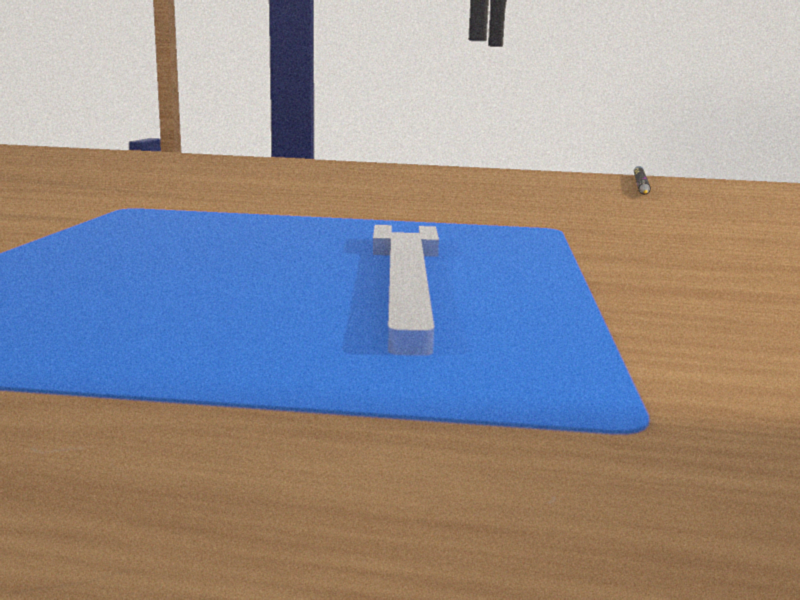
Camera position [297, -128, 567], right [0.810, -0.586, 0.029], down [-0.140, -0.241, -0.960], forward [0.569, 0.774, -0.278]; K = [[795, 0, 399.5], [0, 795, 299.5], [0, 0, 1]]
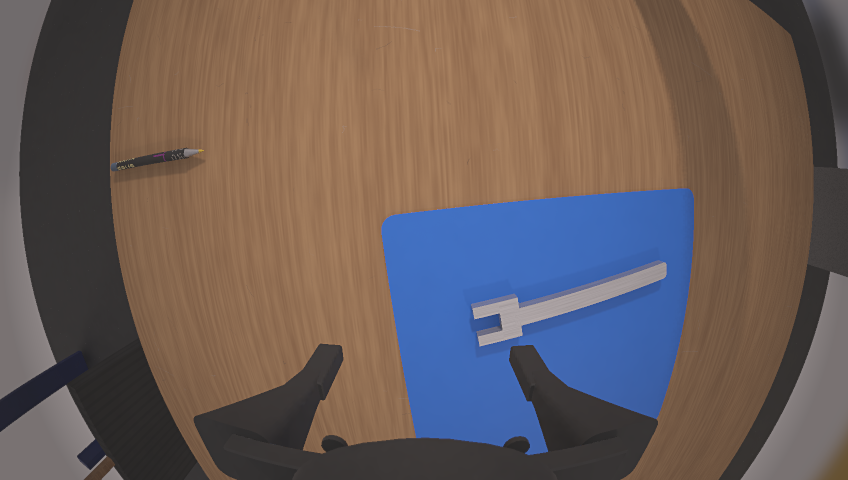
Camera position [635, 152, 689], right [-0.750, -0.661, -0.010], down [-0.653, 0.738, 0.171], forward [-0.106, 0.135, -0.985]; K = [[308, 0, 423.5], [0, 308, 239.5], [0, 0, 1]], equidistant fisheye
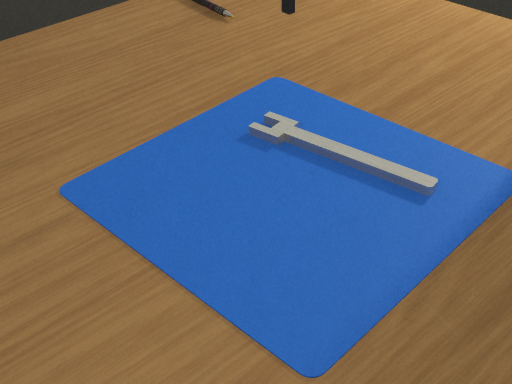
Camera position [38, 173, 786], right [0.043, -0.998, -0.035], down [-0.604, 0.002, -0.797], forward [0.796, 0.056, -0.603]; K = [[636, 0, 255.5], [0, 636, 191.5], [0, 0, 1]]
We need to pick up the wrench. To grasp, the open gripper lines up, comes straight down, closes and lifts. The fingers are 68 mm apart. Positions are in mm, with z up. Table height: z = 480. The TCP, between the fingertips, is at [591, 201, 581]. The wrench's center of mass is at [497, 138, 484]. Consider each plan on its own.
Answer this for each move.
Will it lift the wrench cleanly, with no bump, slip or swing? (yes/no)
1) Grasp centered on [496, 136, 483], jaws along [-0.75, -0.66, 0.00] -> no
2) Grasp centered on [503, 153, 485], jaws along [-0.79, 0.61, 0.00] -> yes
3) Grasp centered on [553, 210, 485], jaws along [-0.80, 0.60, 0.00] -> no
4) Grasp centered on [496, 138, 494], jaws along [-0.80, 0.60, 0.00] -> no
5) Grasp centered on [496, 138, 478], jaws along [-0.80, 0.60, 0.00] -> no
